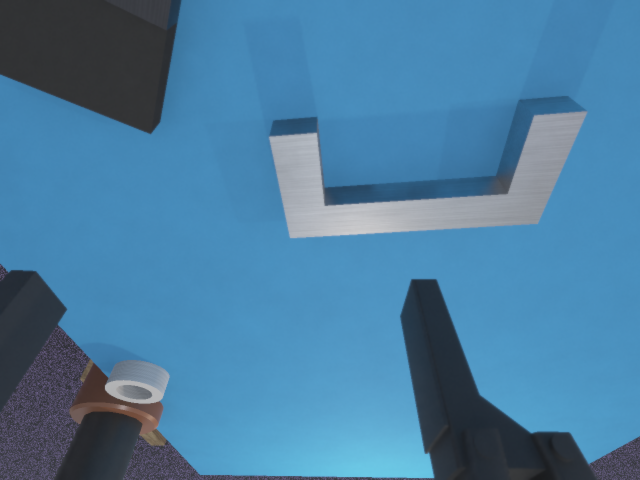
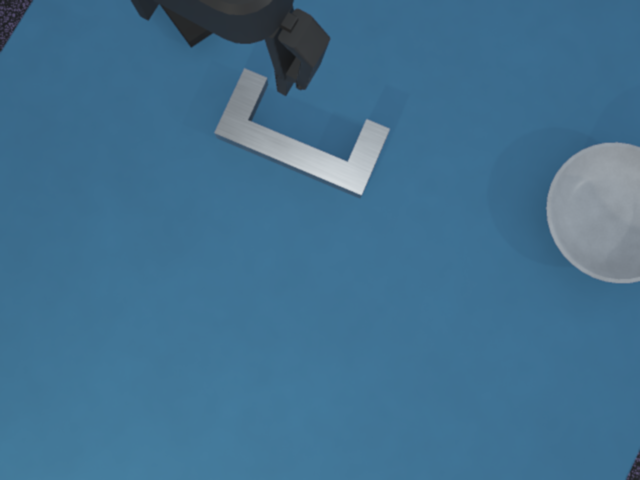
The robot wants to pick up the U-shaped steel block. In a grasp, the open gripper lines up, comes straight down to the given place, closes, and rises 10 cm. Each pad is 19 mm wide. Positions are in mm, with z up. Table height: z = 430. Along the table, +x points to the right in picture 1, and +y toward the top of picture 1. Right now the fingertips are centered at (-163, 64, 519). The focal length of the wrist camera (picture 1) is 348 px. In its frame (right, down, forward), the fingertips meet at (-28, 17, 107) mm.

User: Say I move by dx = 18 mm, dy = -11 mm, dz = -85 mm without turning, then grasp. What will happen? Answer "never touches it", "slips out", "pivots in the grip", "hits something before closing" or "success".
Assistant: hits something before closing
